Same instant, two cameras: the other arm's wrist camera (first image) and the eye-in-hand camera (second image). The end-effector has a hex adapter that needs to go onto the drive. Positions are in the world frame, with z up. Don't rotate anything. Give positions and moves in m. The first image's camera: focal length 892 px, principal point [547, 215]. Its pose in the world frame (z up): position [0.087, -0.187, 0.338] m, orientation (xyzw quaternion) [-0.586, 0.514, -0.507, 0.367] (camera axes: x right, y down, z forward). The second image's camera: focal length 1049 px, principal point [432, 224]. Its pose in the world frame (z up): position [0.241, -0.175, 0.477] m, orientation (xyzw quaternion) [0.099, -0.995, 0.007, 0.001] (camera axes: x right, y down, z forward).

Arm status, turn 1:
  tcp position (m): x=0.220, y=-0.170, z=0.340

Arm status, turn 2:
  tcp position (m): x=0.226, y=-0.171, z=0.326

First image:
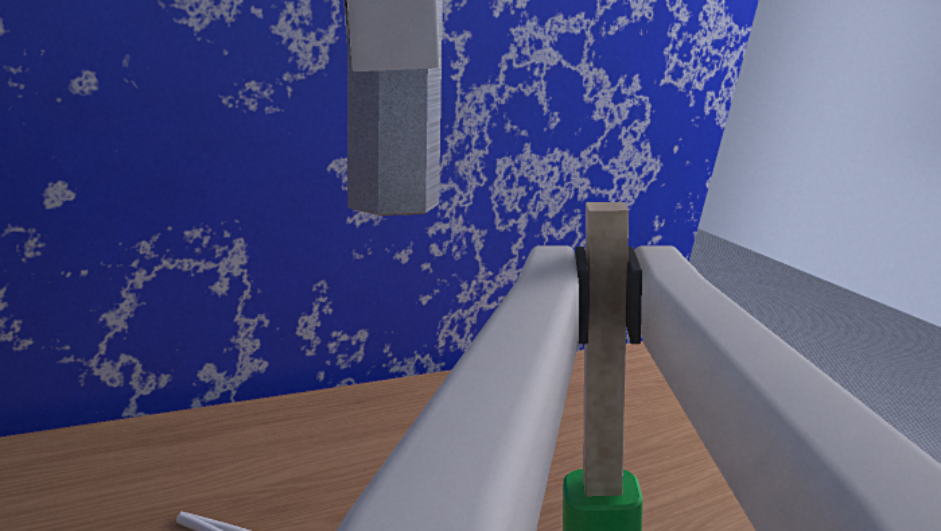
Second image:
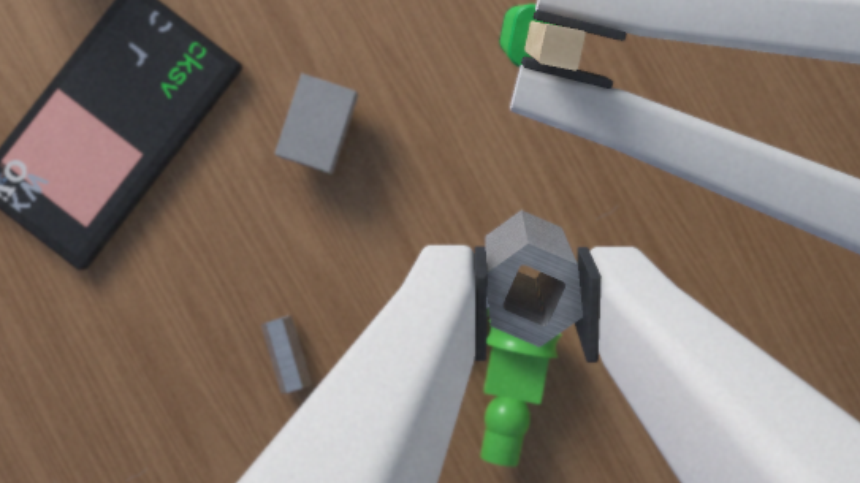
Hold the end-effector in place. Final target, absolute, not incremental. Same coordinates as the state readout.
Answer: x=0.226, y=-0.171, z=0.326
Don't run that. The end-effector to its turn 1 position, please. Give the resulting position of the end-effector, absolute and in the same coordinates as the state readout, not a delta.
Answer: x=0.220, y=-0.170, z=0.340
